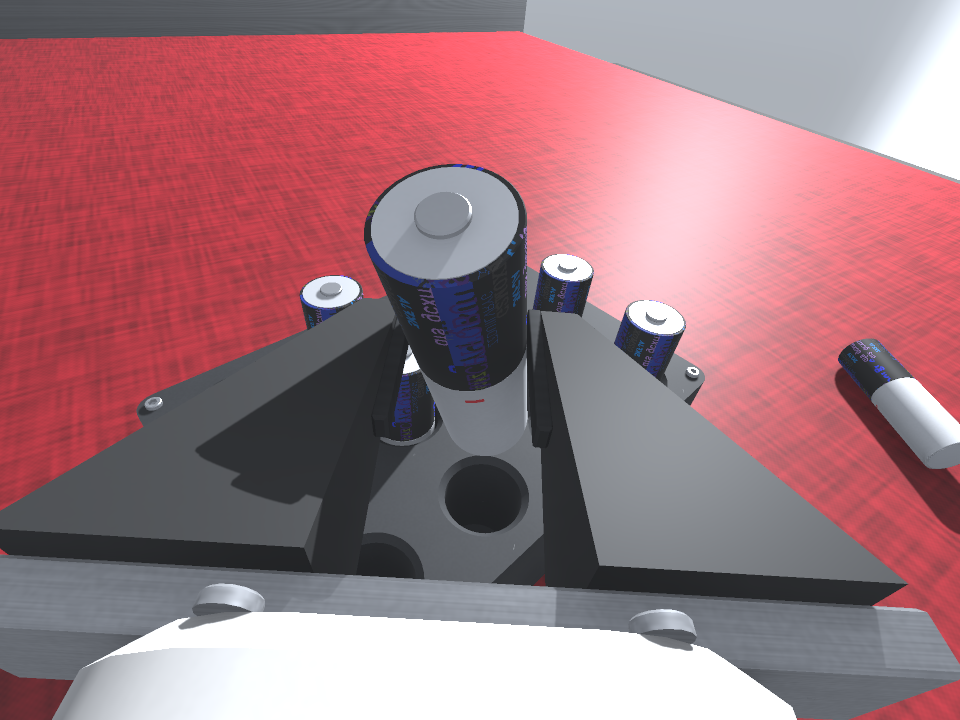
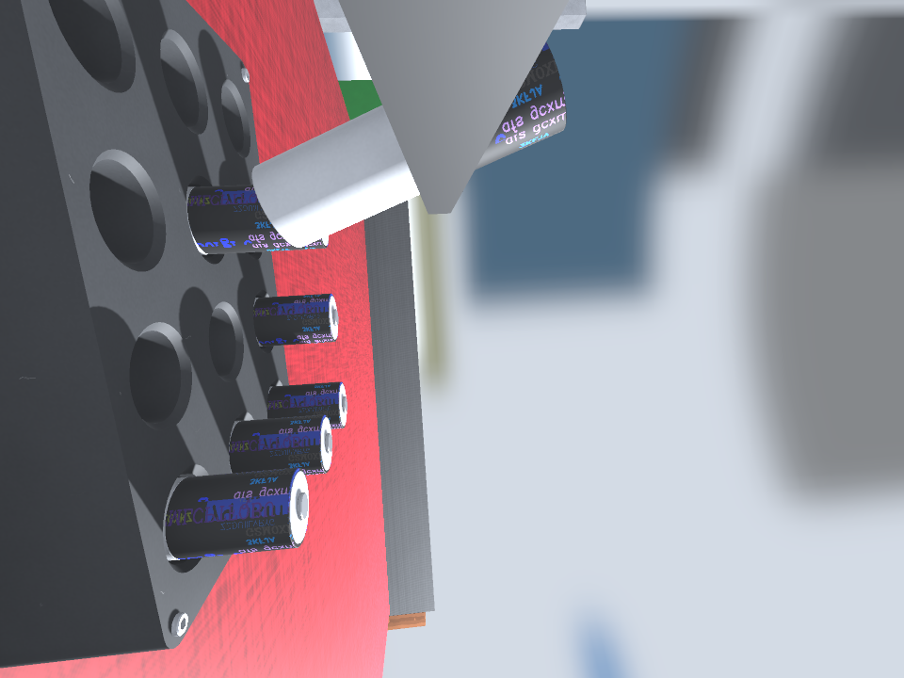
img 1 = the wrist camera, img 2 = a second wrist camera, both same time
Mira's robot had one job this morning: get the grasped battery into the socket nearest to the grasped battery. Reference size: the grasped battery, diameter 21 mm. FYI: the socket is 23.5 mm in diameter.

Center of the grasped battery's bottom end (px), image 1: (486, 416)
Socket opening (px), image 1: (483, 493)
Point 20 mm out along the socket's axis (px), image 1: (489, 453)
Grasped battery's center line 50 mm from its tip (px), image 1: (463, 307)
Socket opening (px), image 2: (132, 212)
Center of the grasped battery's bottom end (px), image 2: (279, 208)
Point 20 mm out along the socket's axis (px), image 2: (220, 209)
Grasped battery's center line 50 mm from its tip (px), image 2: (467, 121)
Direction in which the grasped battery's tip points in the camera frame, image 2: [-0.92, 0.36, 0.13]
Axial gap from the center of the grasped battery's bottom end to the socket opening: 32.8 mm
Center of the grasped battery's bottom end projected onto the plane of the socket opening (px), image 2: (139, 214)
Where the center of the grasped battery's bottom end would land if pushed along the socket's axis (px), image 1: (477, 486)
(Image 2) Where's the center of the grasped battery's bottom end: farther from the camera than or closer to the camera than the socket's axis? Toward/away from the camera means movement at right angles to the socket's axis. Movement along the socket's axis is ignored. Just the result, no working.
Farther
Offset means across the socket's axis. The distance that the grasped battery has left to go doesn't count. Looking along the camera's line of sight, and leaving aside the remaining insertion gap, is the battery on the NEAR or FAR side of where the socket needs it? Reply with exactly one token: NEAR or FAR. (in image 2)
FAR
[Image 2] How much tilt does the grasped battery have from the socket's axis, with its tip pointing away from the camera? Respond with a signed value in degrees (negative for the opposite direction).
6
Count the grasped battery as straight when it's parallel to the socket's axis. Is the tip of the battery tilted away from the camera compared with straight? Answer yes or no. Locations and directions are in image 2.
yes
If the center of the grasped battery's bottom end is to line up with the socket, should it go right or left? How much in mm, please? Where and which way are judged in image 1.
Right, 2.1 mm
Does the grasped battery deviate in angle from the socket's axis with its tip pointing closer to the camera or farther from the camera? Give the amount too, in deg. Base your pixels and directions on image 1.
Farther, 20°
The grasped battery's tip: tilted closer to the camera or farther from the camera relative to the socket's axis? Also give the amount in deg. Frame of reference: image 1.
Farther, 20°
